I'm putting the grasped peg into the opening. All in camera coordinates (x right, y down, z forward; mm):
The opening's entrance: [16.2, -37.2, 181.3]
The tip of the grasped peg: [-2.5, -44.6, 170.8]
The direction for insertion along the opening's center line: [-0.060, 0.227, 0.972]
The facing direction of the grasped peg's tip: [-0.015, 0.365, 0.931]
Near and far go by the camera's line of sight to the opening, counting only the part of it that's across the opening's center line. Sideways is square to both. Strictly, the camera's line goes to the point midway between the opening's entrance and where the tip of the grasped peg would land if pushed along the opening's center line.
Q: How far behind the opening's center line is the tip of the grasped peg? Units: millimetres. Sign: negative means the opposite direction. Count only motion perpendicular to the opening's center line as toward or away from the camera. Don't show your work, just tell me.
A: 0.8
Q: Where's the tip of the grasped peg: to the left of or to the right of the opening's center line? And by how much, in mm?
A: left, 20.0 mm
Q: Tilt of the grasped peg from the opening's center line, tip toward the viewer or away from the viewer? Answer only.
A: toward
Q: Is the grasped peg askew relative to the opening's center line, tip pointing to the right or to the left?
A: right
